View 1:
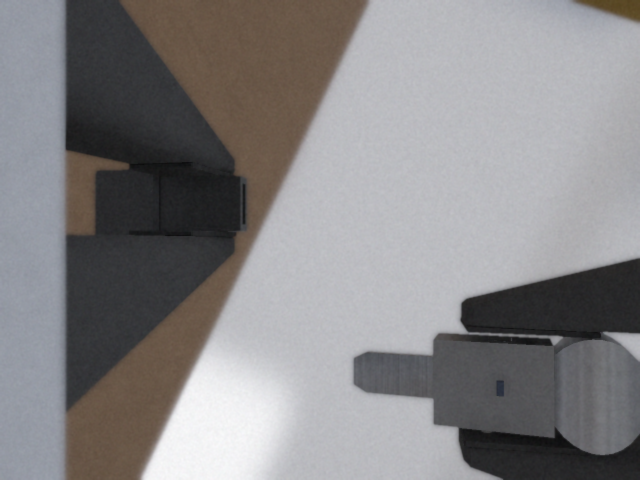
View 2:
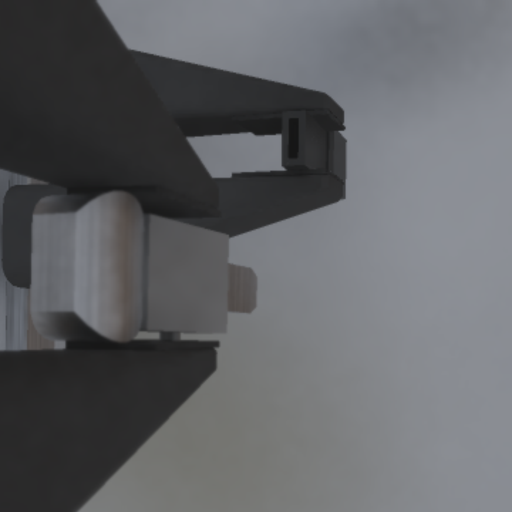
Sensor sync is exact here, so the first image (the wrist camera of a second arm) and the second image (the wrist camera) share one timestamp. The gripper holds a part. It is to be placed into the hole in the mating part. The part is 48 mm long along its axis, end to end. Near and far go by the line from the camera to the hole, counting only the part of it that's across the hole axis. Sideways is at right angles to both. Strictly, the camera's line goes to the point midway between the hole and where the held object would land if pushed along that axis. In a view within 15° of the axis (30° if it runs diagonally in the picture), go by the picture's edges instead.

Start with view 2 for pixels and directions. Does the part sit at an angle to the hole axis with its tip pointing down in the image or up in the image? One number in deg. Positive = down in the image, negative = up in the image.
-4
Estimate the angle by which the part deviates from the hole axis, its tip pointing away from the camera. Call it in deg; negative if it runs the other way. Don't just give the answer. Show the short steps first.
If it were straight, the part would be seen about 20° from end-on
It's seen about 29° from end-on
Its tail end leans 29 - 20 = 9° away from the camera, so its tip points towards the camera
Answer: -9
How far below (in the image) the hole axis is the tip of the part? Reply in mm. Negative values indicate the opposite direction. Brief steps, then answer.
Tip at [253, 291], hole at [293, 138]
Gap along the axis ≈ 22.0 mm
Pushed straight in, it lands at [291, 299]
Its miss has a component of 142.8 px down in the image
Scale that way ≈ 5.01 px/mm
Offset = 142.8 / 5.01 = 28.5 mm
Answer: +28.5
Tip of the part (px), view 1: [354, 370]
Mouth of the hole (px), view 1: [244, 204]
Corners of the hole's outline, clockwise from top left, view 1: [242, 183], [245, 184], [245, 224], [242, 224]
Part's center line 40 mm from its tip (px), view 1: [581, 387]
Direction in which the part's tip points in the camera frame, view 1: [-0.95, 0.00, 0.32]
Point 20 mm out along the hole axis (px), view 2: [260, 108]
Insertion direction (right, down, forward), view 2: [0.23, 0.01, 0.97]
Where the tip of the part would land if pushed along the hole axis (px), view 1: [244, 366]
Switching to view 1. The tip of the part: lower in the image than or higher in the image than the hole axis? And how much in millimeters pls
Lower, 32.3 mm
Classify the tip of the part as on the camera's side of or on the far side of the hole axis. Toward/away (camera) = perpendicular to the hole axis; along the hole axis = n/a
Far side
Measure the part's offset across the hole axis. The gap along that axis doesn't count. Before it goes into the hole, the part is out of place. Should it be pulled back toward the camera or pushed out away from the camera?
Pulled back
